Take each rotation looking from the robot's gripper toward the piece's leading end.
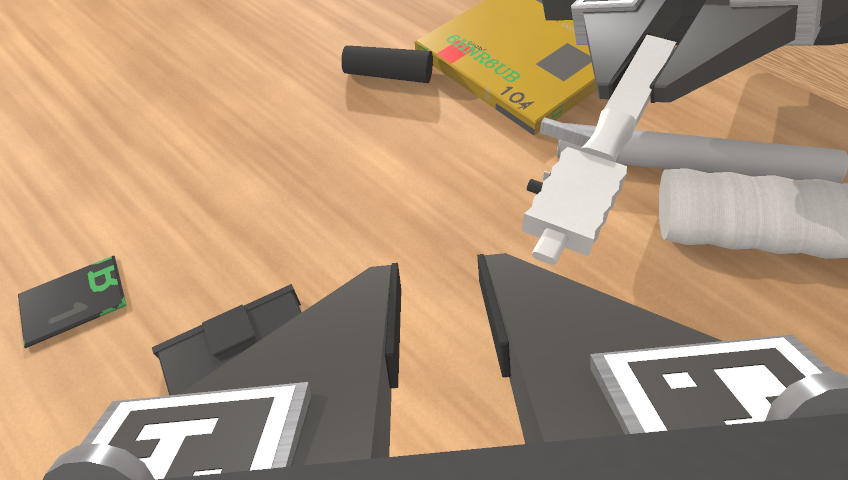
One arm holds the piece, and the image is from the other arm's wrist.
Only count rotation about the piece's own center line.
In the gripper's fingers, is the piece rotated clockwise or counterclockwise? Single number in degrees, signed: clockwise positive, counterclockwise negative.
-18.5
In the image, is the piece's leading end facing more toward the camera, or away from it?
Toward
